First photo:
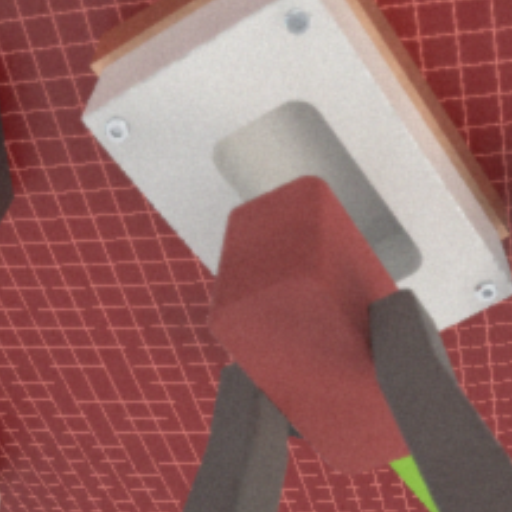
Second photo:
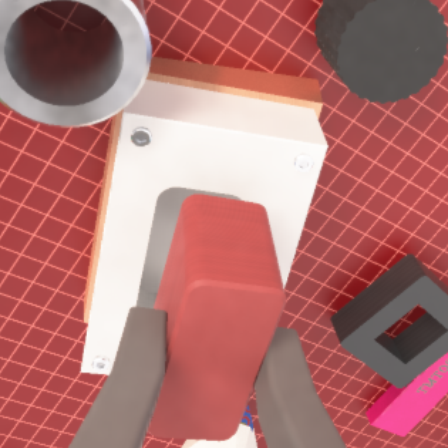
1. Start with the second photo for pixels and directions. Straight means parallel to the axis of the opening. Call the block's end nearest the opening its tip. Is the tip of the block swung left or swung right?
It's swung left.

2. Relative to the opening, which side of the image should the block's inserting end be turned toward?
Right

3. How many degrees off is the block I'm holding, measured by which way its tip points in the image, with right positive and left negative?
-2°

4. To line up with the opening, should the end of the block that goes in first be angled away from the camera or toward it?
away

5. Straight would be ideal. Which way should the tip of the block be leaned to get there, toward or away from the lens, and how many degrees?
Away from the lens, 2°

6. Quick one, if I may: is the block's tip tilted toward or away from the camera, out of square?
Toward

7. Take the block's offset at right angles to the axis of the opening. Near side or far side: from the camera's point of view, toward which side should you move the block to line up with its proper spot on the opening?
Far side

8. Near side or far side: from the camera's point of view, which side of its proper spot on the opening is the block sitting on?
Near side

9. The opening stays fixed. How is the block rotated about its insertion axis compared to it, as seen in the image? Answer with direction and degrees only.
clockwise 2 degrees

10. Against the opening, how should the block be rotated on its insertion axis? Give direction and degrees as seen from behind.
Anticlockwise 2°

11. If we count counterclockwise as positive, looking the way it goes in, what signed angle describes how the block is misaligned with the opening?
-2°

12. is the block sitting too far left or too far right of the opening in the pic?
too far right

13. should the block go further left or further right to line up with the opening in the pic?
further left

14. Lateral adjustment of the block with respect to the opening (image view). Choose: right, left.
Left
